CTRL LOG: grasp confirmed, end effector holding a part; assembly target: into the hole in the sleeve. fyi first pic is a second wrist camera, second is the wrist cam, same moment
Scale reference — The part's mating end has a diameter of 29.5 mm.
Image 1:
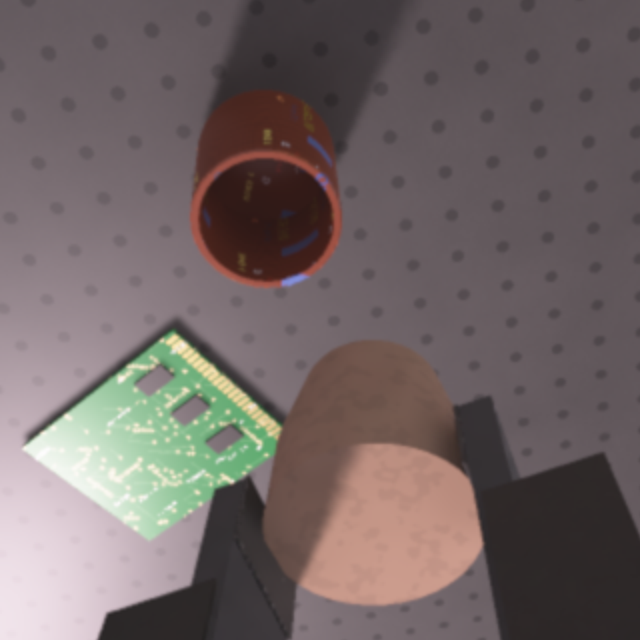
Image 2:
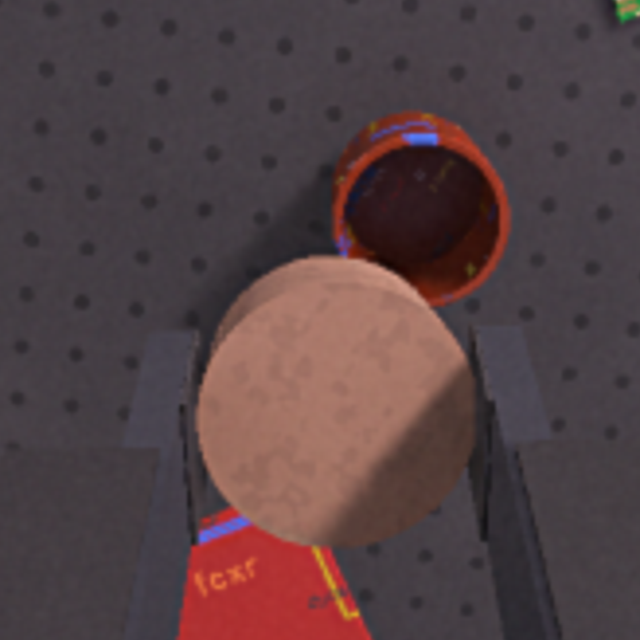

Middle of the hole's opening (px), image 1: (266, 222)
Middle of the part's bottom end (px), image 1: (371, 397)
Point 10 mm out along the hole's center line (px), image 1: (266, 244)
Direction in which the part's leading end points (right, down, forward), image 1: [-0.01, -0.65, 0.76]
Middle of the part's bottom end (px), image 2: (321, 338)
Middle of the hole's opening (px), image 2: (421, 223)
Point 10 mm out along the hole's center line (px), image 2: (424, 234)
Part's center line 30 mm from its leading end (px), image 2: (338, 417)
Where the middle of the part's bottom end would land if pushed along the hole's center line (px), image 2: (323, 226)
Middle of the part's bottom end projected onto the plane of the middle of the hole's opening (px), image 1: (343, 191)
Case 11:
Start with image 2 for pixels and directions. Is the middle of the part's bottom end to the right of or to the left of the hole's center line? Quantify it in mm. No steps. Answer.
Left, 18.3 mm
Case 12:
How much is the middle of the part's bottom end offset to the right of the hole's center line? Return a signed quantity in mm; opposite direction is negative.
-18.3
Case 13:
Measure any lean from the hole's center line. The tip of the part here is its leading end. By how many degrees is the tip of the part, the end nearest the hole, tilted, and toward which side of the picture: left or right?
4° to the left
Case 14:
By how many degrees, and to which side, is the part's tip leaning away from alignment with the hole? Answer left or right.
4 degrees, left
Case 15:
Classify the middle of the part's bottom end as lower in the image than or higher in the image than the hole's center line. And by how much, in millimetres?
Lower, 0.6 mm
